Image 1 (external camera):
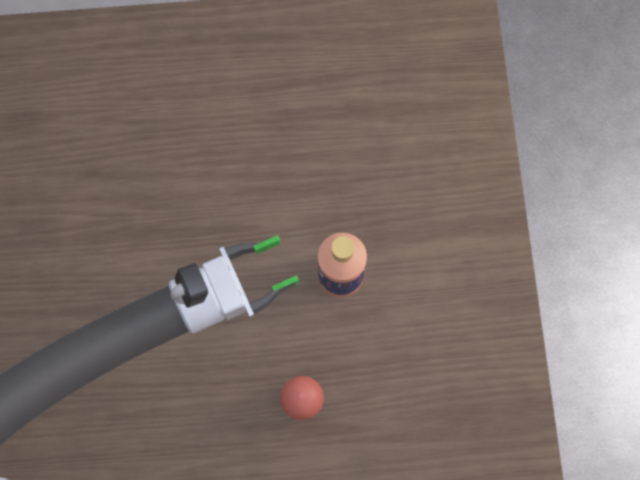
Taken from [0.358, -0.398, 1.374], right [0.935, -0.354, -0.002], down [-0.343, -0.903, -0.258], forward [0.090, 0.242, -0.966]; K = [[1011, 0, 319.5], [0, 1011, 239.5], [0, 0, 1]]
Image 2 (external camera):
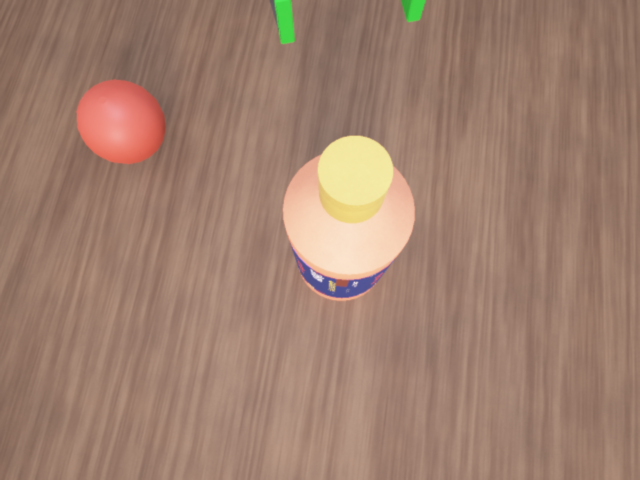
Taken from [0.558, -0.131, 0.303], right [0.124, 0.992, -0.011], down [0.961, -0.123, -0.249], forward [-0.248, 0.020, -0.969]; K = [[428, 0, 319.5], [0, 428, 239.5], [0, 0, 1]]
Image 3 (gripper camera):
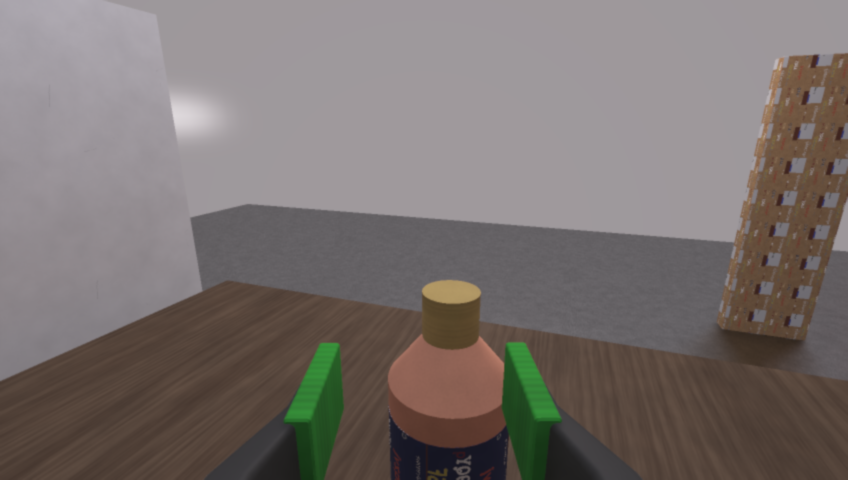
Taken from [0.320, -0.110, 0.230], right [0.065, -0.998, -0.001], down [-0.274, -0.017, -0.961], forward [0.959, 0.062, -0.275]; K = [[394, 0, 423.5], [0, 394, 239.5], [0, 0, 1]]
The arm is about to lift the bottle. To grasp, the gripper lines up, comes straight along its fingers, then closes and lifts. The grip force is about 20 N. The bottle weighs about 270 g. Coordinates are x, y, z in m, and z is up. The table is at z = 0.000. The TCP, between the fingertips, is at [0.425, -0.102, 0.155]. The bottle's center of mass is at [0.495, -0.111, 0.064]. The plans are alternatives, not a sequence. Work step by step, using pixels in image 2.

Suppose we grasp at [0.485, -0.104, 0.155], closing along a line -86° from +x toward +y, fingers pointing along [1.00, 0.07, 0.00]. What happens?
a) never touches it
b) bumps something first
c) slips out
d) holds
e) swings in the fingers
Open fingertips: [306, 154] and [435, 130]
Their height above the table: 0.155 m
Way in: clear.
The fingers overlap it by 0.005 m from their tips.
They meet a corner or a slope.
That's too steep for friction to hold.
Answer: c

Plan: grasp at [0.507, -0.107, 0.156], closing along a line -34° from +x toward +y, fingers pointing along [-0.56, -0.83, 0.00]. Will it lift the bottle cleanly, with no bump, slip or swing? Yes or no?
Open fingertips: [343, 257] and [401, 141]
Their height above the table: 0.156 m
Way in: clear.
The fingers overlap it by 0.003 m from their tips.
They meet a corner or a slope.
That's too steep for friction to hold.
Answer: No
